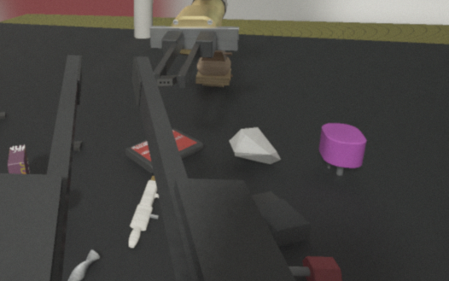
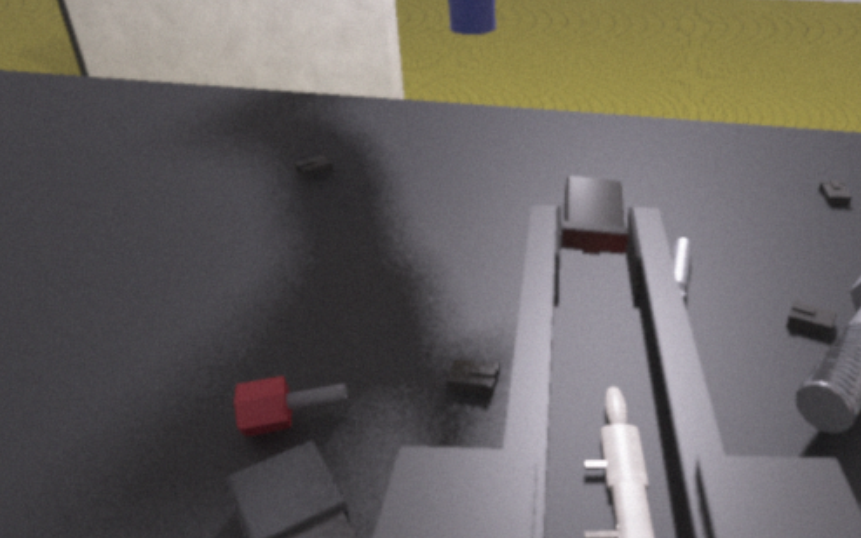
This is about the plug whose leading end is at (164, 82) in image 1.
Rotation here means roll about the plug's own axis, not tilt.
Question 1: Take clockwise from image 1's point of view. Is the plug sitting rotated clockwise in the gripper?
No

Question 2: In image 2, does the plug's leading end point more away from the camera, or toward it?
Away

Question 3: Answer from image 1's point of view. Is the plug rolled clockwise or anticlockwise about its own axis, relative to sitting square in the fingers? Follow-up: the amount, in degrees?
Anticlockwise, 5.8°
